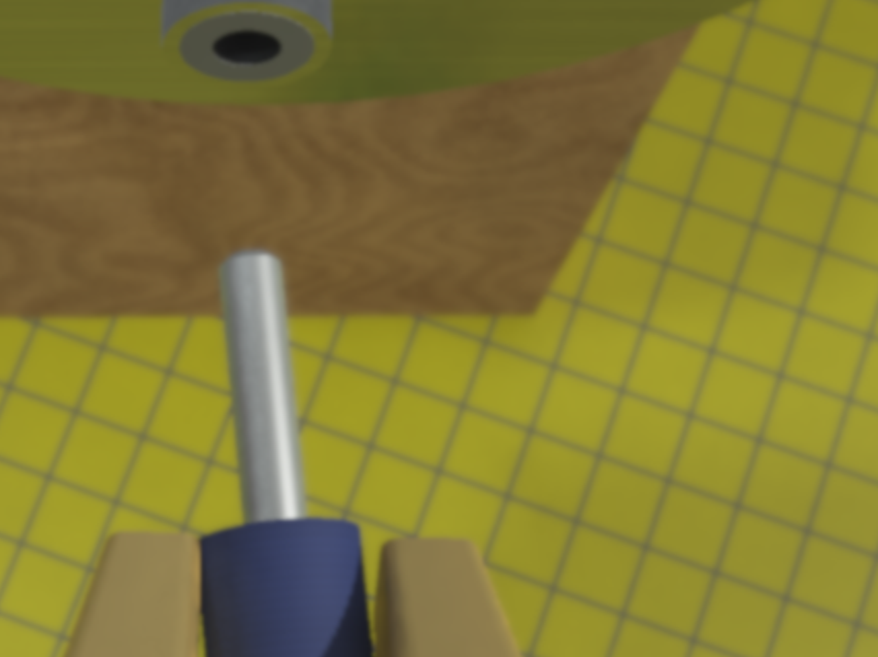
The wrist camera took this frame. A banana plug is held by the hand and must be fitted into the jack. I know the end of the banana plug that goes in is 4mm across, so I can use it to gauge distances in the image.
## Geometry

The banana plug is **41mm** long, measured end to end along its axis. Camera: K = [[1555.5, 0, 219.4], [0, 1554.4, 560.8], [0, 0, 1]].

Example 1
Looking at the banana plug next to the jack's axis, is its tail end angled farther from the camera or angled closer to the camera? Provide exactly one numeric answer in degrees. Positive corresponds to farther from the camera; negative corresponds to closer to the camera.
0
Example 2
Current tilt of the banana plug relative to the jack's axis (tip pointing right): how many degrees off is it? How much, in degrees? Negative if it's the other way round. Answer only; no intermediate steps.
-5
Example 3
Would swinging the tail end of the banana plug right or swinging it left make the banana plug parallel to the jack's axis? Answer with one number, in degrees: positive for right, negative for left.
-5
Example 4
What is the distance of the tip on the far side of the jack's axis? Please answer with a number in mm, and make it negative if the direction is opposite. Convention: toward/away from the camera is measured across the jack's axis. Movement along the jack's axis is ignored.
0.0
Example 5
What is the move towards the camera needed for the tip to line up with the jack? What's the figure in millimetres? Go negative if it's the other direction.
0.0
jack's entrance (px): (246, 47)
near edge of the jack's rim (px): (246, 29)
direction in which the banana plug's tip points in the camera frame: [-0.09, -0.98, 0.19]
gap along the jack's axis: 14.4 mm
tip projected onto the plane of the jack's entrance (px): (247, 47)
